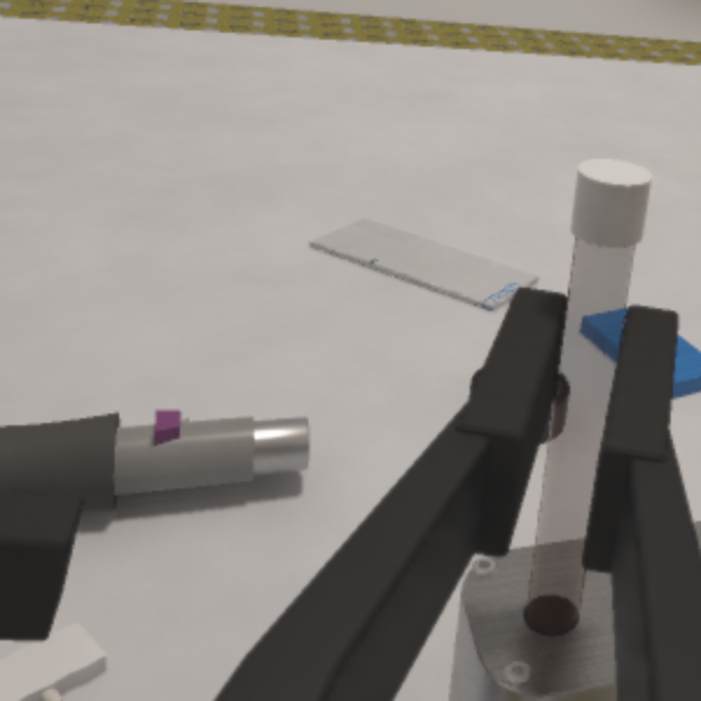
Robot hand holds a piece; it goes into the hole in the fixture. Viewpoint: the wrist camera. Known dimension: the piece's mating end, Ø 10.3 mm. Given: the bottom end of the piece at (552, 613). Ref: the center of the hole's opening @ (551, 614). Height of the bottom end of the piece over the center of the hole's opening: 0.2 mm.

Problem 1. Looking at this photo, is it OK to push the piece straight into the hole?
Yes. It's lined up and straight, so slide it straight in.
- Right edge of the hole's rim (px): (579, 617)
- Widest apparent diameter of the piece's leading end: 48 px
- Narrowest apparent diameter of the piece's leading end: 35 px
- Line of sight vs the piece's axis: 48°
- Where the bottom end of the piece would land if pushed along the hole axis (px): (552, 614)
